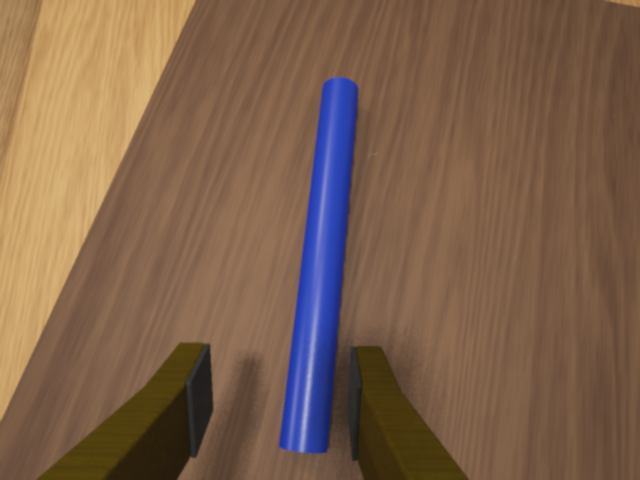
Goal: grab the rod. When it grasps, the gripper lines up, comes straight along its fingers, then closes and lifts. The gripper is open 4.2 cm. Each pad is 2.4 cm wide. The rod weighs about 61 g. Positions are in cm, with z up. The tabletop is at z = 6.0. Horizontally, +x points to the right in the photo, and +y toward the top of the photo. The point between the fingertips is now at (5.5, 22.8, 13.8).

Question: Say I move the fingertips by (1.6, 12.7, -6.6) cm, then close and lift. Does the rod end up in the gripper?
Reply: Yes.
